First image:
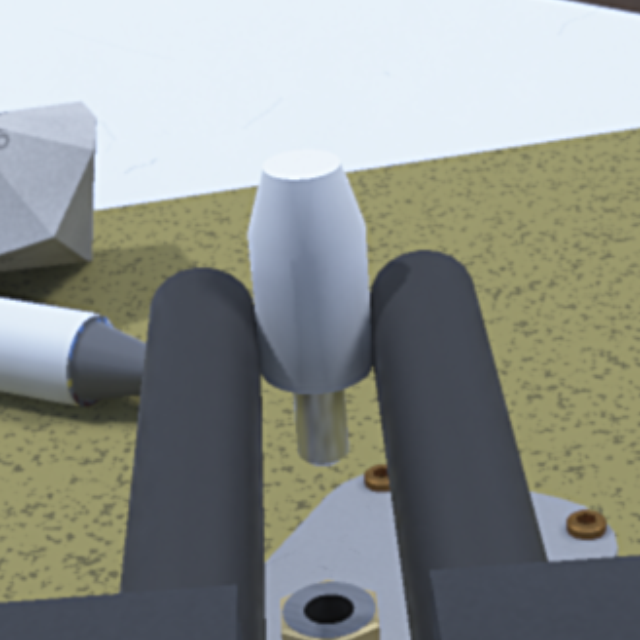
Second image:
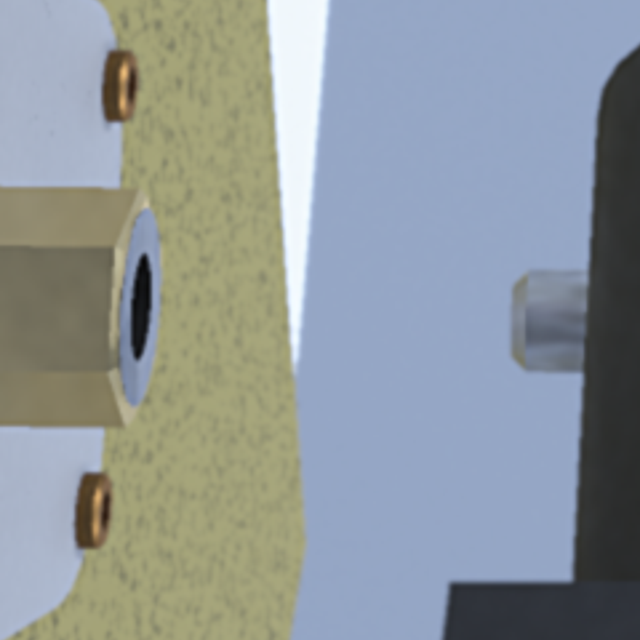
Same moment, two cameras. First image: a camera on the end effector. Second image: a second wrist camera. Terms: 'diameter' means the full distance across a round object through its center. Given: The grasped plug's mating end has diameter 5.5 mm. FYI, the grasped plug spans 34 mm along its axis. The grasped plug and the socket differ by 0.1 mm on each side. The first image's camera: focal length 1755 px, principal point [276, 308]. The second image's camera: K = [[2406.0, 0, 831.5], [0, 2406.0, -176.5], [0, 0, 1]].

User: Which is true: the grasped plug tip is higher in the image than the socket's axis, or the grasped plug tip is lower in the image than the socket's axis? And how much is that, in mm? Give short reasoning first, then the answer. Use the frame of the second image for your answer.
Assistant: Tip at [512, 320], socket at [140, 306]
Gap along the axis ≈ 19.7 mm
Pushed straight in, it lands at [141, 317]
Its miss has a component of 10.4 px down in the image
Scale that way ≈ 19.09 px/mm
Offset = 10.4 / 19.09 = 0.5 mm
Answer: 0.5 mm lower
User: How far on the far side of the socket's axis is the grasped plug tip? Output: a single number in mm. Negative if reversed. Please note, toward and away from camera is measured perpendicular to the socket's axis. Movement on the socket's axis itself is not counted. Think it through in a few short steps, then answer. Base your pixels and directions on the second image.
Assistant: The second image: tip at [512, 320], socket at [140, 306]
The first image: tip at [323, 456], socket at [329, 609]
Let g be the gap along the axis, d the offset away from the second image's camera, and s the offset downward in the second image
s ≈ 0.5 mm
In the second image it looks 19.5 mm out along the axis: 0.98 g + 0.19 d = 19.5
In the first image it looks 0.7 mm across the axis (right is positive): 0.53 d + 0.85 s = 0.7
Solving: g = 19.8 mm, d = 0.5 mm
Answer: 0.5
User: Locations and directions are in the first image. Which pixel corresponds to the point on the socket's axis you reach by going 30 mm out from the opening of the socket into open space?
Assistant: [310, 373]
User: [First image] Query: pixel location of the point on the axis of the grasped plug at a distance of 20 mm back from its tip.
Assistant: [311, 288]
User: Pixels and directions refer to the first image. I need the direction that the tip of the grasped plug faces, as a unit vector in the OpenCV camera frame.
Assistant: [0.08, 0.89, 0.45]
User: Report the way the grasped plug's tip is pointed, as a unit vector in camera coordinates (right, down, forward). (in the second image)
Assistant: [-1.00, -0.03, -0.08]
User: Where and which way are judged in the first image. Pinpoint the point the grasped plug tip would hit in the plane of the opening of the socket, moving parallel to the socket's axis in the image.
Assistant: [335, 608]
